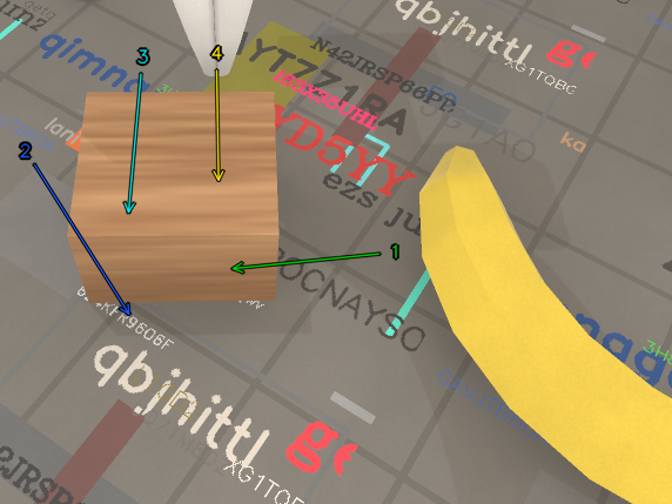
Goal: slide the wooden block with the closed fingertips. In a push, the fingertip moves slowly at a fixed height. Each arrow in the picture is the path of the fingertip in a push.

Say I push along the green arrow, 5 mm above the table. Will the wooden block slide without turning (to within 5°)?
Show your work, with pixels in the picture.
The push goes from (379, 253) to (233, 268).
In the picture, it goes mostly left.
The center of mass is at (181, 196). Projected to the push's height, it's at (184, 221).
The push's line passes below the center of mass.
Pushing left, below the center of mass, turns it clockwise.
Answer: No.
